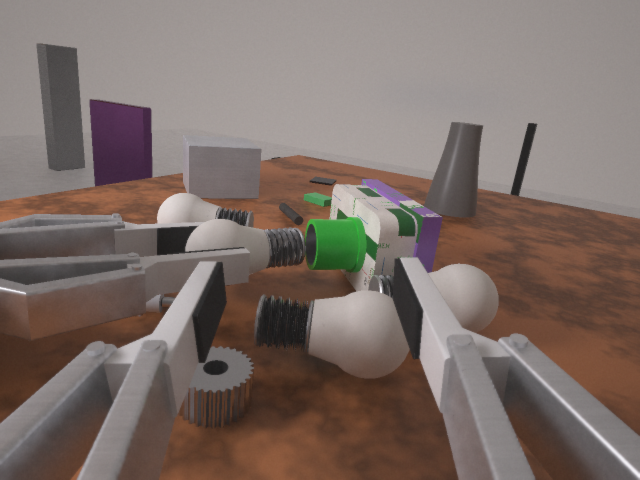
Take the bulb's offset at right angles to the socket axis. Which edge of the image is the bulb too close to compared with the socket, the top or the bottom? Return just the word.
bottom
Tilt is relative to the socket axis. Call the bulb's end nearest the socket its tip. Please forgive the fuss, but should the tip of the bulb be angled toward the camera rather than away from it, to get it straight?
Yes
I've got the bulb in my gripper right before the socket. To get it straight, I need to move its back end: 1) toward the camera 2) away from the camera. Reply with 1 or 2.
2
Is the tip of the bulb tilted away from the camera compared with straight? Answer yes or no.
yes
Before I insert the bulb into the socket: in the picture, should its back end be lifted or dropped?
Lifted
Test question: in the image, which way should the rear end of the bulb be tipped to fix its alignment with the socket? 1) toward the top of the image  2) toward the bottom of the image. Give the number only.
1
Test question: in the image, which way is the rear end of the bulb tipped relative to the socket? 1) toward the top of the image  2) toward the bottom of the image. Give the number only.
2
